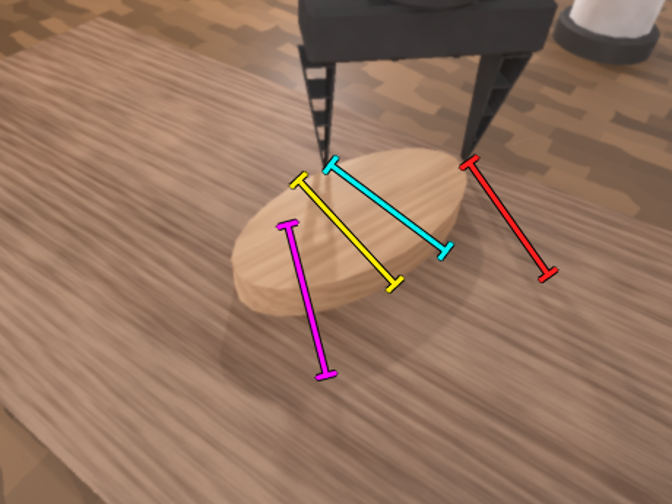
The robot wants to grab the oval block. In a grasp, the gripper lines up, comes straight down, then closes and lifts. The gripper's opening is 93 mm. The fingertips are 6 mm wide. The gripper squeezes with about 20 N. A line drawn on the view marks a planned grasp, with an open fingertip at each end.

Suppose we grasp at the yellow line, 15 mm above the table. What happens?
It's held firmly, and lifts cleanly.
